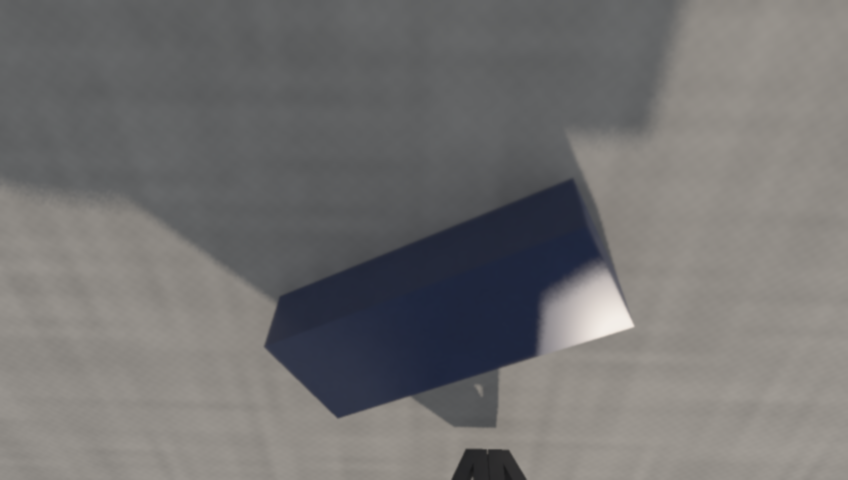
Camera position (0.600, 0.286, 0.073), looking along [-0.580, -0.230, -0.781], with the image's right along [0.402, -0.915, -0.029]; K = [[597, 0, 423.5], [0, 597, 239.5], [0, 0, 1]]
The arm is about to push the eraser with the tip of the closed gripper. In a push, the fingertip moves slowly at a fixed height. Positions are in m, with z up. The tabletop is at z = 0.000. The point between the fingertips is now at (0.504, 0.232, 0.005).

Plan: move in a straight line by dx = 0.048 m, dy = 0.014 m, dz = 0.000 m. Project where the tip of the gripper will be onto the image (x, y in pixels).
(549, 275)

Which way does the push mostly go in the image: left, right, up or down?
up

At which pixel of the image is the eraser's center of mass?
(443, 310)

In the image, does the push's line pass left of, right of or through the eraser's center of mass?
Right of it

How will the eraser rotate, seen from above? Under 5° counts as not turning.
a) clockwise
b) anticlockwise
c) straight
b
